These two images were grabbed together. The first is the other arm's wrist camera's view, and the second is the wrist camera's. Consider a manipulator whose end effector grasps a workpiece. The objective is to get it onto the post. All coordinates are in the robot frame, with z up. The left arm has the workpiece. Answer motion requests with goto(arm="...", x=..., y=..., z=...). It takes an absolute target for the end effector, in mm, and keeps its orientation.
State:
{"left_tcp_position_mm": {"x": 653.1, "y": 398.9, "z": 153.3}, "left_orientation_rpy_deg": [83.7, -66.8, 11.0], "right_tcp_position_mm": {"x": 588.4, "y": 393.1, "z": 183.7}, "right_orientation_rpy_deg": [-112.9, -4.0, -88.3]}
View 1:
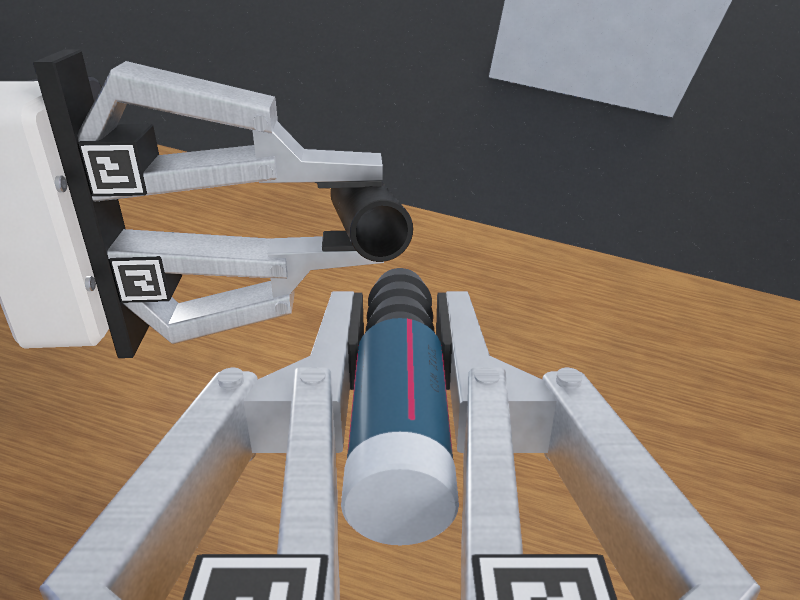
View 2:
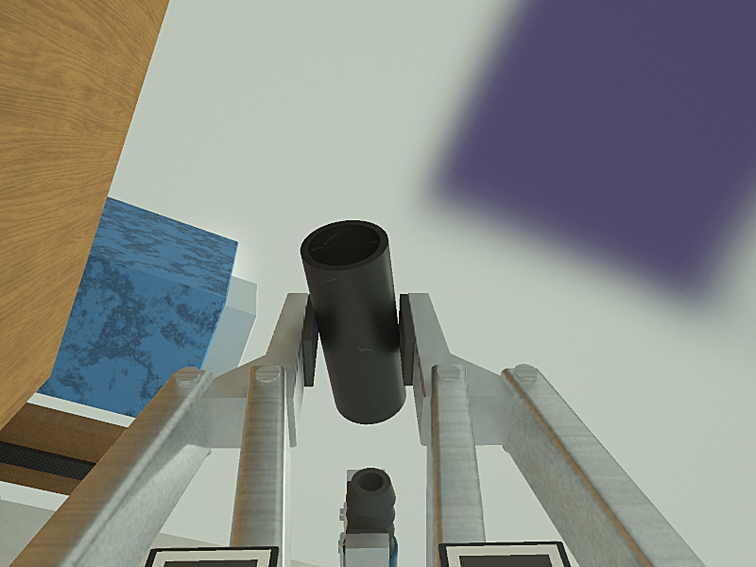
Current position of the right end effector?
{"x": 588.4, "y": 393.1, "z": 183.7}
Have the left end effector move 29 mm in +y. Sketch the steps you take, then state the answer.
Now at {"x": 653.1, "y": 398.9, "z": 153.3}
Move by {"x": 0.0, "y": 29.0, "z": 0.0}
x: 653.1 + 0.0 = 653.1
y: 398.9 + 29.0 = 427.9
z: 153.3 + 0.0 = 153.3
Answer: goto(arm="left", x=653.1, y=427.9, z=153.3)
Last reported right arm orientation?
[-112.9, -4.0, -88.3]
